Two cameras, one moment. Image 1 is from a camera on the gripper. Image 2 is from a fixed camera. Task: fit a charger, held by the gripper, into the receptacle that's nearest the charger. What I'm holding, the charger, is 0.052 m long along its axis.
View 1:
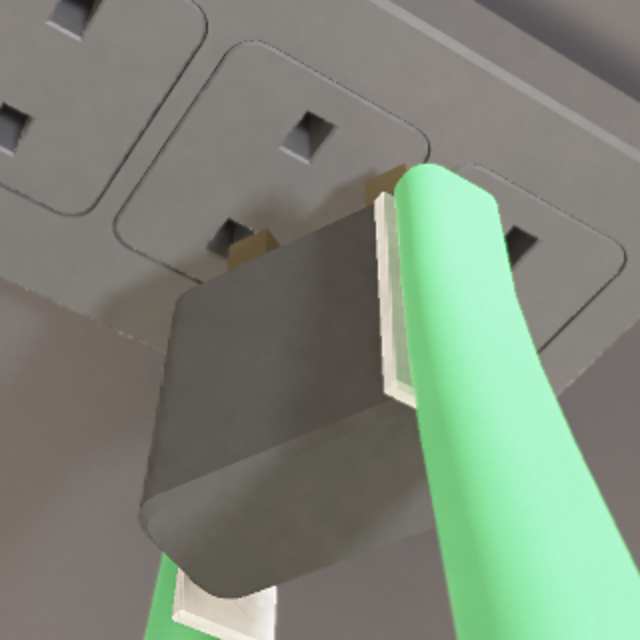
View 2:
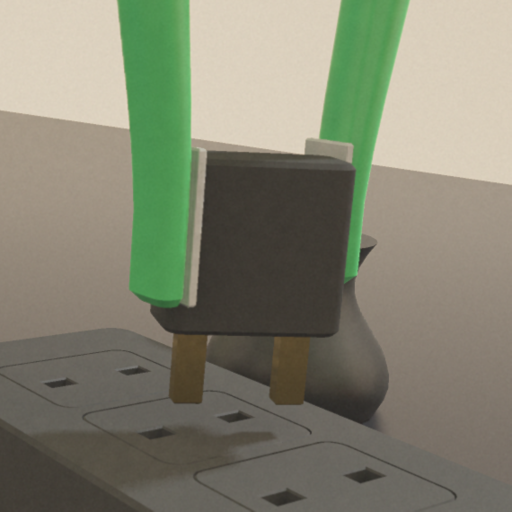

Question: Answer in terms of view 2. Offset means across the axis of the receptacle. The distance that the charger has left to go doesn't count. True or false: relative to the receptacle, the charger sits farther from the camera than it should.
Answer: False
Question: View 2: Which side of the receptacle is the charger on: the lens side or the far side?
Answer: the lens side
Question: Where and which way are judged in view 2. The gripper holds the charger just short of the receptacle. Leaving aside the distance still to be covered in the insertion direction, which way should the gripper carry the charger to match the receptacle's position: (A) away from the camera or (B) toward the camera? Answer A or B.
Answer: A
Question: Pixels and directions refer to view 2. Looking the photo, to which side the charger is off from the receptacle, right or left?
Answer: Right
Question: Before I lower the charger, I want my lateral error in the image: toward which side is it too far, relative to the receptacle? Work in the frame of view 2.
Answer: The right.
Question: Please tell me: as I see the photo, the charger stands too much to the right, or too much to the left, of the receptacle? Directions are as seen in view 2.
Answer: Too much to the right
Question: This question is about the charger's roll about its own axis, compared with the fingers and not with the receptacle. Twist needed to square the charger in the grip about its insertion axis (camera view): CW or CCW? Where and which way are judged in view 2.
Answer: CCW
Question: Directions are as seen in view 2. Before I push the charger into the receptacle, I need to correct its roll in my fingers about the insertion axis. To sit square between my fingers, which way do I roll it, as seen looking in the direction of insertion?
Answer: Counterclockwise
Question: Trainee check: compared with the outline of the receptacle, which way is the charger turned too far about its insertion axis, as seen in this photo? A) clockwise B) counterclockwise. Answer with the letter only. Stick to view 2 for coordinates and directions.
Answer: A
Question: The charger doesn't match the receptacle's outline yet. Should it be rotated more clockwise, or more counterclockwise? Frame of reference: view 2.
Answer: It should be rotated more counterclockwise.
